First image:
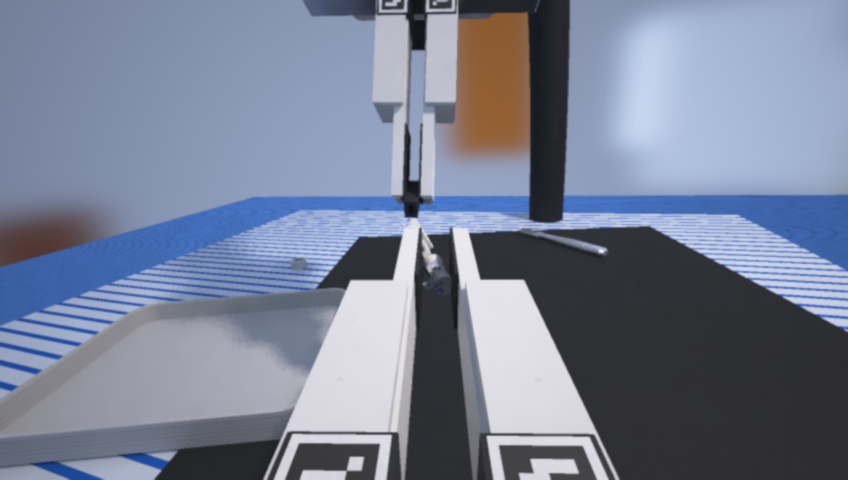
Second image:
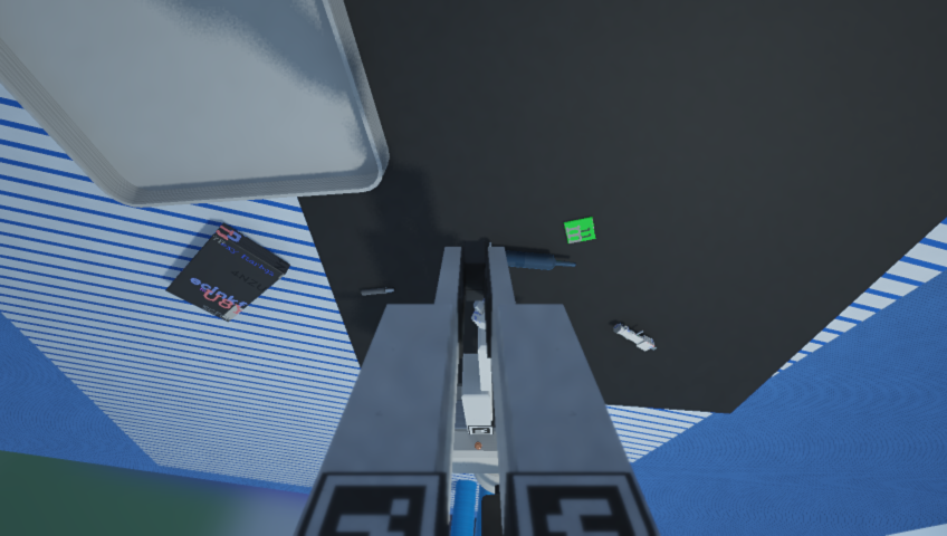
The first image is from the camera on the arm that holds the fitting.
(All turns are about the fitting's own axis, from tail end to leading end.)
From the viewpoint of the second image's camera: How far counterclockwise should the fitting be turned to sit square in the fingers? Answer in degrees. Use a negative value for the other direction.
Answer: 25
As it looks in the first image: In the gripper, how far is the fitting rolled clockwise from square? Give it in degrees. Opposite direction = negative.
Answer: -25
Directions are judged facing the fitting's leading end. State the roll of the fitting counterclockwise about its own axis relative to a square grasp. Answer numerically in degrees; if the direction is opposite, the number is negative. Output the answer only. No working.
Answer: -25
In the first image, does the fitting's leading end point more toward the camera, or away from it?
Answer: away
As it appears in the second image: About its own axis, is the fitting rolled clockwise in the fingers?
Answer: yes
